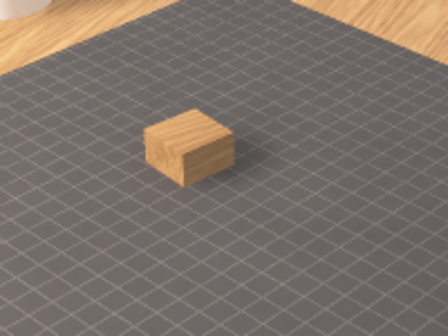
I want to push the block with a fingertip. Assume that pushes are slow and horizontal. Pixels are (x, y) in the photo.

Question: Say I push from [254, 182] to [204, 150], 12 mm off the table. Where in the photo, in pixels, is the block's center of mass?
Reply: [189, 147]

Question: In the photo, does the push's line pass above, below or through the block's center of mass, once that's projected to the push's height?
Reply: Through it

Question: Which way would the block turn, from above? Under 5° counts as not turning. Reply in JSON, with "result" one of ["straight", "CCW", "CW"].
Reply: {"result": "straight"}
